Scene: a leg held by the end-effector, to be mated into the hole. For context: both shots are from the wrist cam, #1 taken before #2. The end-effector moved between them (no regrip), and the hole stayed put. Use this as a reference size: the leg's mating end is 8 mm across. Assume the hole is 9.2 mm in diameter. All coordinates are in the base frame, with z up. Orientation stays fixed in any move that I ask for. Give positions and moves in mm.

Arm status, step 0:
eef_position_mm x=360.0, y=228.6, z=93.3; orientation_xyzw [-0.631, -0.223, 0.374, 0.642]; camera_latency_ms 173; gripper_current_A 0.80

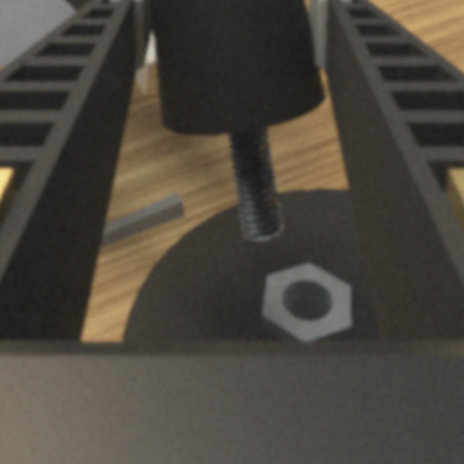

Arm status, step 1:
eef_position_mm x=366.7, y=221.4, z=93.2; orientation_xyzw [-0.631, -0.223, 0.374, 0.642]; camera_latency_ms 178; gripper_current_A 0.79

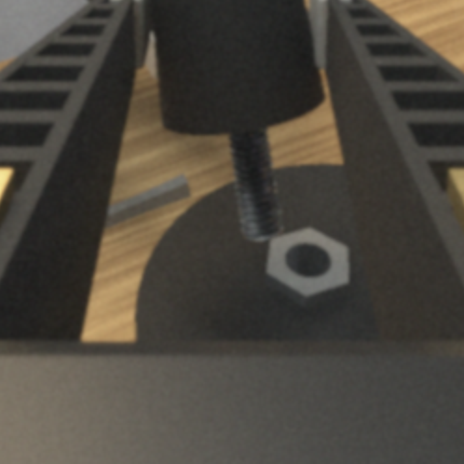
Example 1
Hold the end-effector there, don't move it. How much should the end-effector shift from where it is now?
x=0.0, y=0.0, z=0.0
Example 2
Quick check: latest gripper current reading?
0.79 A
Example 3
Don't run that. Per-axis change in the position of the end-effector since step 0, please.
x=6.7, y=-7.2, z=-0.1
